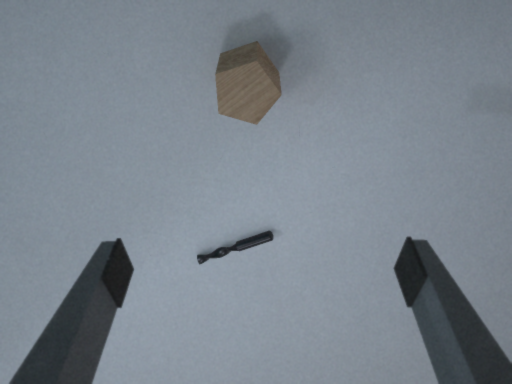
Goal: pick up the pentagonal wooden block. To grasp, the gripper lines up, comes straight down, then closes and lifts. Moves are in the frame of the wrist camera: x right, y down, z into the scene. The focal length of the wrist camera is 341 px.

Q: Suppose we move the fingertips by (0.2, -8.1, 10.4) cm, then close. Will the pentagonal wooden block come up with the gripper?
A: Yes.

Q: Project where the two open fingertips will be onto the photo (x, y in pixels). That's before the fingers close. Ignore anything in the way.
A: (194, 93) and (331, 91)

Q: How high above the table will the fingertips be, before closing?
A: 0.6 cm

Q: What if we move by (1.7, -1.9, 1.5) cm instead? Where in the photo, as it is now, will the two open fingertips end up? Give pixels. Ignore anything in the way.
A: (189, 194) and (428, 192)

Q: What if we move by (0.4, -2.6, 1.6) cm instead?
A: (156, 174) and (392, 172)

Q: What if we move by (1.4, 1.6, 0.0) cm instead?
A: (171, 303) and (443, 303)

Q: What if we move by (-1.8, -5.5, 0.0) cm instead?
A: (72, 78) and (342, 74)

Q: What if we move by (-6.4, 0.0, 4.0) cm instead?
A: (14, 236) and (210, 235)

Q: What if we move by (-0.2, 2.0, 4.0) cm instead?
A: (158, 283) and (355, 282)
